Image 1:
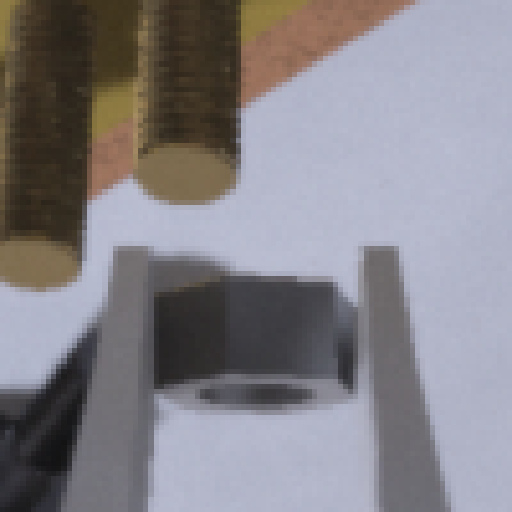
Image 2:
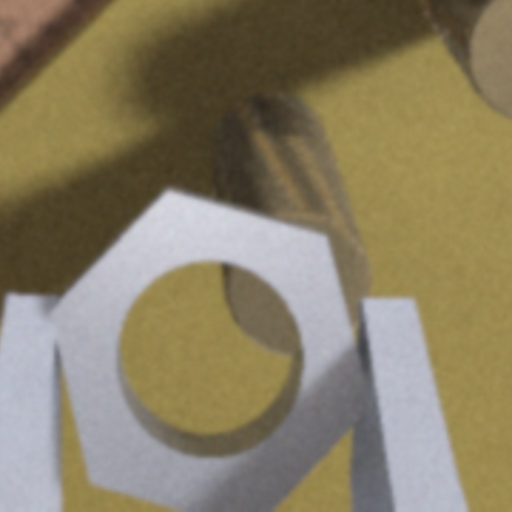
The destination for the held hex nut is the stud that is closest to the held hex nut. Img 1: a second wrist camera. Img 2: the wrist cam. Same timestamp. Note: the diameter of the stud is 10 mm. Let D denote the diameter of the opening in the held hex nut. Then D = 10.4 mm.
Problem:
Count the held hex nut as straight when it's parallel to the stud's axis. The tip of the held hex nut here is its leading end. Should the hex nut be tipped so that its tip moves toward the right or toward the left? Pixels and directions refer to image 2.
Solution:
Its tip should move toward the right.

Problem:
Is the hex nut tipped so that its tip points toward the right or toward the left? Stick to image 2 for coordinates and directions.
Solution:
Its tip points toward the left.

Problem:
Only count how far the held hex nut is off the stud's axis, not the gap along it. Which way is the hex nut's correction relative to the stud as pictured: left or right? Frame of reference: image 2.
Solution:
Right

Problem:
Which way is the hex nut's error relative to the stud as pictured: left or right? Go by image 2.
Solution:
Left

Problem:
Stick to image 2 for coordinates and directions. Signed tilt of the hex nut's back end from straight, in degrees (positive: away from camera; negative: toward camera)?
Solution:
-15°

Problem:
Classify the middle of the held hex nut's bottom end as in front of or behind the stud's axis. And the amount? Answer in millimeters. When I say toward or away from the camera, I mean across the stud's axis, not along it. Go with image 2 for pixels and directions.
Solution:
2.0 mm in front

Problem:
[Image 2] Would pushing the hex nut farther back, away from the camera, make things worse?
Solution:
No
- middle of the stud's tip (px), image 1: (186, 178)
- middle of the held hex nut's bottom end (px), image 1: (256, 299)
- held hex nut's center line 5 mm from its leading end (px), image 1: (256, 355)
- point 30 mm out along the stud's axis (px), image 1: (178, 486)
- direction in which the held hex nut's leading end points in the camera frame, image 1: [0.00, -0.96, 0.28]
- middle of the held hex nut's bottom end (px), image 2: (206, 340)
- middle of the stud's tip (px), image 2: (298, 287)
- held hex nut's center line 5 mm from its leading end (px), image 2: (208, 350)
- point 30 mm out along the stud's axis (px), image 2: (340, 500)
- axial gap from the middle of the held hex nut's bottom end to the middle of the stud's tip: 12.1 mm
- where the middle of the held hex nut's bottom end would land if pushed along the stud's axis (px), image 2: (201, 269)
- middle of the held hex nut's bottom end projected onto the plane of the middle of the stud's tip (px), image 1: (256, 184)

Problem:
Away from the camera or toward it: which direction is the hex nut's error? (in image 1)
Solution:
Away from the camera.

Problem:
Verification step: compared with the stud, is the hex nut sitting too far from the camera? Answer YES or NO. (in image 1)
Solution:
YES
